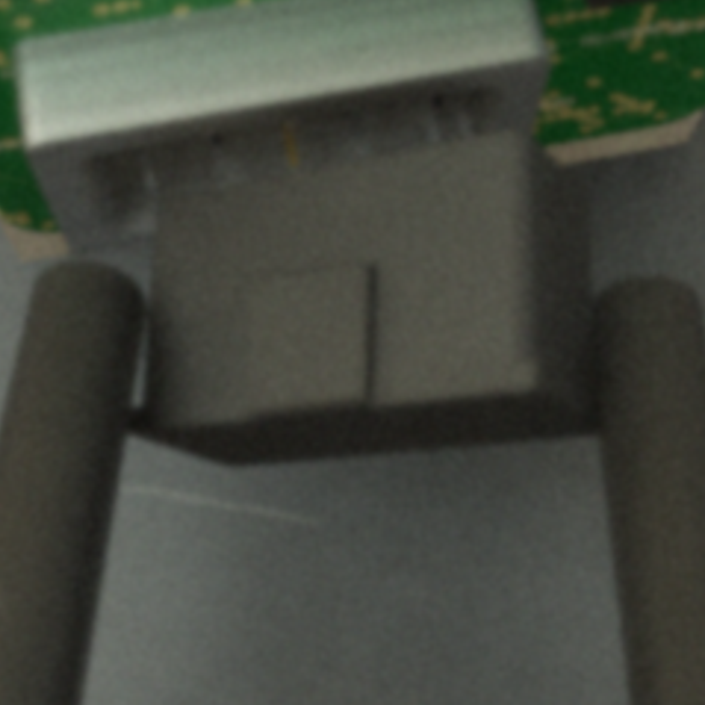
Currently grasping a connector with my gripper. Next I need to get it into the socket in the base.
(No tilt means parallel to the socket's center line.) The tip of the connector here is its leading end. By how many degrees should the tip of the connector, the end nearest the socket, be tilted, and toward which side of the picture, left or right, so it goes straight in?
13° to the left
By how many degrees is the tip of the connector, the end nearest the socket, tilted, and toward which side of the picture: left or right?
13° to the right
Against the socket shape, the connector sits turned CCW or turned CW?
CCW
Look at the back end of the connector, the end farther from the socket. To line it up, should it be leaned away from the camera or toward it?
Toward it
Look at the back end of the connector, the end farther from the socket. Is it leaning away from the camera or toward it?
Away
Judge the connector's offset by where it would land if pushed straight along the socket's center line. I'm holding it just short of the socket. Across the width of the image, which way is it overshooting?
To the right.
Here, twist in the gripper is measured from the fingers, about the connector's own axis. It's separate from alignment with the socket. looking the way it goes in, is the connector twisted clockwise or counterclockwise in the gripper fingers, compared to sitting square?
counterclockwise
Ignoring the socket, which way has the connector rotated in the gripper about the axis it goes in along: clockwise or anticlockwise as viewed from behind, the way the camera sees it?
anticlockwise
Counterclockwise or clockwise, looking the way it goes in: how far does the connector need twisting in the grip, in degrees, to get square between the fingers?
clockwise, 29 degrees
